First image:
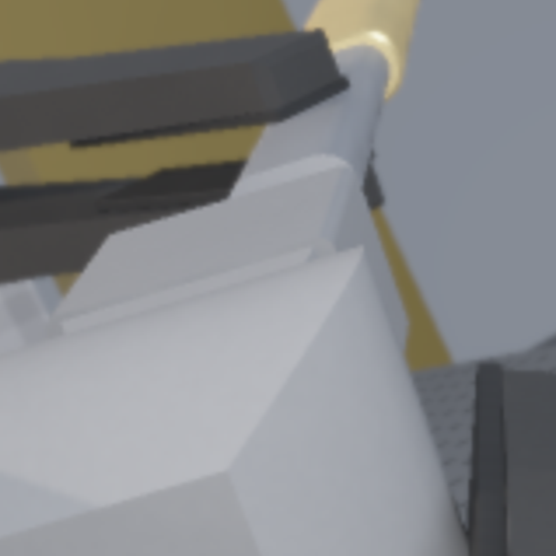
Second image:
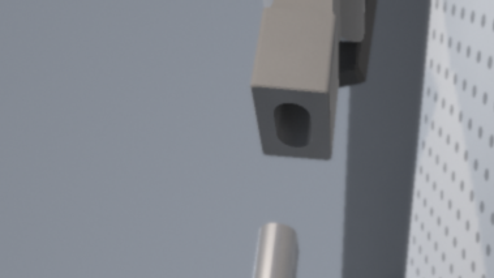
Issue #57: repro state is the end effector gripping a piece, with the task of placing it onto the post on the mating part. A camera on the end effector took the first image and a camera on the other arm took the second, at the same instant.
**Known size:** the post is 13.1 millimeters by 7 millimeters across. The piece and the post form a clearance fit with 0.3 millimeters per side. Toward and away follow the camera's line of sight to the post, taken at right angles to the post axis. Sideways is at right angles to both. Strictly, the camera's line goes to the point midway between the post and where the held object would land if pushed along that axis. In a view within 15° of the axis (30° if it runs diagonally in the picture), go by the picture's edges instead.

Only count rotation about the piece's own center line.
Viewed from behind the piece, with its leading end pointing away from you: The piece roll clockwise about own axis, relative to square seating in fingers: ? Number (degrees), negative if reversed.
-21
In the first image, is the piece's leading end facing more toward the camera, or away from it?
away
